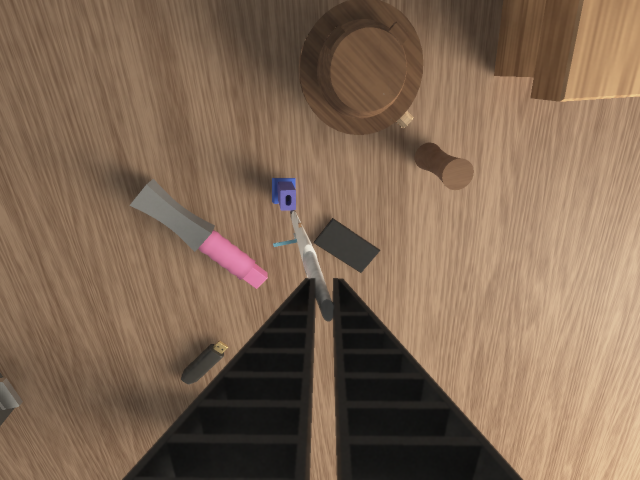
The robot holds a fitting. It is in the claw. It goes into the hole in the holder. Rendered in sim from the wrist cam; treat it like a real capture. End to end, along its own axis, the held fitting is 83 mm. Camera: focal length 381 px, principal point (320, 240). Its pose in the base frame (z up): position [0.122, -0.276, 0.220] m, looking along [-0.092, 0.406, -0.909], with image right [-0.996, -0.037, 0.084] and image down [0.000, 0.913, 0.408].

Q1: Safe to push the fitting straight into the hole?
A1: No. Twist the fitting 10° clockwise, as seen from its back end. Then guide it straight in.
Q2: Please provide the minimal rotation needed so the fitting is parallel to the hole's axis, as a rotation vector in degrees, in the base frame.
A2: [0, 0, 0]
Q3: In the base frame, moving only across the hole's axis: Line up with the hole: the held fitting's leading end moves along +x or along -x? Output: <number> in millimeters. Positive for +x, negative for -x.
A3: -0.2
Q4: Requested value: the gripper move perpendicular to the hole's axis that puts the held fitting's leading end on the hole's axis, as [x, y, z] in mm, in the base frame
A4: [-0.2, 0.0, 0.0]
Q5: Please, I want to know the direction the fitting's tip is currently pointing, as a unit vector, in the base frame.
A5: [0.11, 0.00, -0.99]
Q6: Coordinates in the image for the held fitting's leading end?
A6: (293, 215)
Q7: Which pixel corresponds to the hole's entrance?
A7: (288, 200)
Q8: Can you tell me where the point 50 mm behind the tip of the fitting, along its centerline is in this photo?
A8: (309, 260)
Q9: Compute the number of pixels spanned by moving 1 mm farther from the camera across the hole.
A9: 1.7
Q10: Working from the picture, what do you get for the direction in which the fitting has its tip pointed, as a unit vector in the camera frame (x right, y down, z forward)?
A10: [-0.19, -0.41, 0.89]
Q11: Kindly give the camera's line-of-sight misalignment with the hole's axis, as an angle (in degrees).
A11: 19°
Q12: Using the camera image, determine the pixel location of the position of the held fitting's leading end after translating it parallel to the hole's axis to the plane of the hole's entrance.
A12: (287, 200)
